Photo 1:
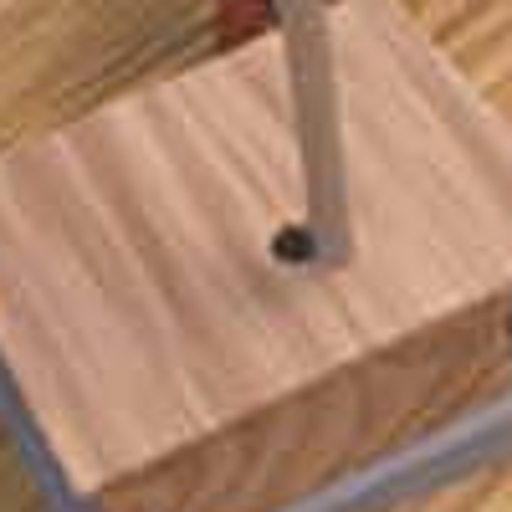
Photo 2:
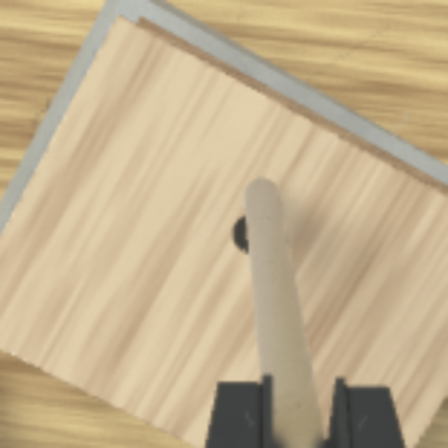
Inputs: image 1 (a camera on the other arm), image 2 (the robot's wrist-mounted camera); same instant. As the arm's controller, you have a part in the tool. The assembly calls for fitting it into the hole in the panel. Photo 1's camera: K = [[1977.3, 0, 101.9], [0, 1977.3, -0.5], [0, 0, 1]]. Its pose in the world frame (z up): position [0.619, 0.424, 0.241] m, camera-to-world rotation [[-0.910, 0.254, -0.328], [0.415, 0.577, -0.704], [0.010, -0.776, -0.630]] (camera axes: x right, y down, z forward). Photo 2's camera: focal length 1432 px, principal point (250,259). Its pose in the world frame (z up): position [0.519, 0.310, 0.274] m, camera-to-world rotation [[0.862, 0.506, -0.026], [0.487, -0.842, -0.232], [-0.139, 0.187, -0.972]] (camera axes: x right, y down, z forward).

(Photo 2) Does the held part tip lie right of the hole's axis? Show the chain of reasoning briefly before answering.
Tip at (261,195), hole at (254,234)
Gap along the axis ≈ 3.5 mm
Pushed straight in, it lands at (261,190)
Its miss has a component of 6.8 px right
Scale that way ≈ 5.94 px/mm
Offset = 6.8 / 5.94 = 1.1 mm
So: yes

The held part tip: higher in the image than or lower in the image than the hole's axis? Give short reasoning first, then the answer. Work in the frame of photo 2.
Tip at (261,195), hole at (254,234)
Gap along the axis ≈ 3.5 mm
Pushed straight in, it lands at (261,190)
Its miss has a component of 43.9 px up in the image
Scale that way ≈ 5.76 px/mm
Offset = 43.9 / 5.76 = 7.6 mm
So: higher
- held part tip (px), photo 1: (335,252)
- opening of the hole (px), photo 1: (294,242)
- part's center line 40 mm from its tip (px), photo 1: (308,50)
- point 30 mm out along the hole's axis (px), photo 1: (274,98)
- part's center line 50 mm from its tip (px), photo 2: (274,286)
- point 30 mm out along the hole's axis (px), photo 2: (258,286)
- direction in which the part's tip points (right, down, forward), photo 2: [-0.03, -0.28, 0.96]
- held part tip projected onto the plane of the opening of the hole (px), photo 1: (336,268)
